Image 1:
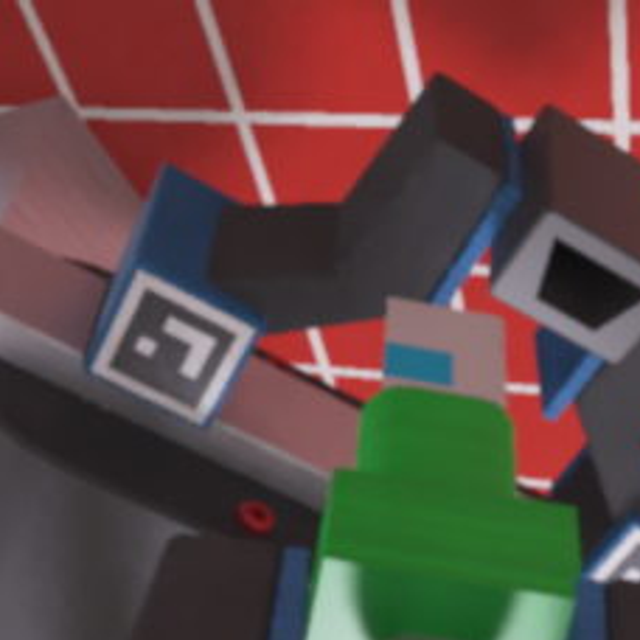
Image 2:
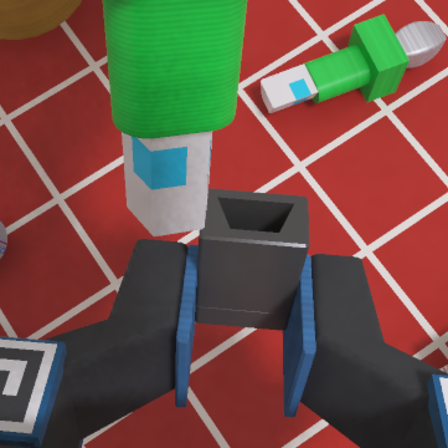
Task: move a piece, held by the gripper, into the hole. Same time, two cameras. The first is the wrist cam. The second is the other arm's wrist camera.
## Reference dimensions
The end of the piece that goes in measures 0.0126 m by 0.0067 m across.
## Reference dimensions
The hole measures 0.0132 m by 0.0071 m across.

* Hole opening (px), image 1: x=584, y=291
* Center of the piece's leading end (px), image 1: x=439, y=333
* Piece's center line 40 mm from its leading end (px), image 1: x=432, y=581
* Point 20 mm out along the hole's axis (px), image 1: x=590, y=401
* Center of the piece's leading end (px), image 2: x=173, y=218
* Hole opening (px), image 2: x=255, y=215
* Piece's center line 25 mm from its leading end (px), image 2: x=175, y=54
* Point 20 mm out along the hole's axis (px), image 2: x=271, y=109
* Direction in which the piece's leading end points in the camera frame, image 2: [-0.04, 0.59, 0.81]
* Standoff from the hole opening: 6.7 mm
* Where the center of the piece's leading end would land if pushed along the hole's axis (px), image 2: x=173, y=248
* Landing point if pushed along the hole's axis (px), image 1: x=441, y=299

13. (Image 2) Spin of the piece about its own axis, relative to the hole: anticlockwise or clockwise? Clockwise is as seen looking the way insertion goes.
Anticlockwise

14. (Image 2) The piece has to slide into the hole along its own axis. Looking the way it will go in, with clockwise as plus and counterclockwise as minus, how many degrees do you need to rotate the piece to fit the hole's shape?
+20°

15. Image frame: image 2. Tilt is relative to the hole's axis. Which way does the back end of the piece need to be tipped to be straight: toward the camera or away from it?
The back end needs to be tipped toward the camera.

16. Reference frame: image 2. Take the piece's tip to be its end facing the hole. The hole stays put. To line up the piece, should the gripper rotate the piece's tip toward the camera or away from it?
Rotate the tip 2° away from the camera.

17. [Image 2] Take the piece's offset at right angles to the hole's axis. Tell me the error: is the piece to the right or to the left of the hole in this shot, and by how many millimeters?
To the left, 12.8 millimeters

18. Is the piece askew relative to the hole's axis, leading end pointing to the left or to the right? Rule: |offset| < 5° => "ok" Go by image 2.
ok

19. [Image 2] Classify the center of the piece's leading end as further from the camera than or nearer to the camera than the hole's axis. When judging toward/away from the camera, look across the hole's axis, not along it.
Nearer

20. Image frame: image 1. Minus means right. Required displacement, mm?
-15.6 mm

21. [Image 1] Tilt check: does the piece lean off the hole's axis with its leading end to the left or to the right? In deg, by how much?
Left, 1°
